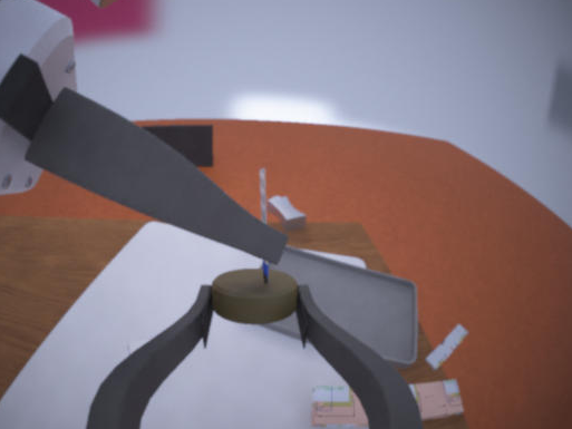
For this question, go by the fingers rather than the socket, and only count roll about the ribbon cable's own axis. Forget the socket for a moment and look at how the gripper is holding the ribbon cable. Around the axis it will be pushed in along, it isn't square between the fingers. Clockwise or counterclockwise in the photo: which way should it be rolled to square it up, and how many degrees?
counterclockwise, 23 degrees

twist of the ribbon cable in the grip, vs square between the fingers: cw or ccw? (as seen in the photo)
cw

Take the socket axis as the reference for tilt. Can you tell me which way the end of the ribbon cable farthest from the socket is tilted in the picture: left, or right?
Left

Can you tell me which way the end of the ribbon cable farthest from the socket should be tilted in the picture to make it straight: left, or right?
Right

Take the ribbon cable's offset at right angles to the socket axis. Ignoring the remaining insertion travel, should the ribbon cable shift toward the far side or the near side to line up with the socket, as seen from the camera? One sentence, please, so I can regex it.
It should shift toward the far side.

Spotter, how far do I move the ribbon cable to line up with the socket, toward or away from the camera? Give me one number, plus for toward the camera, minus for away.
-5.1 mm

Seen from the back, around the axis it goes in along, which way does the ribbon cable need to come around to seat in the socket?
Clockwise
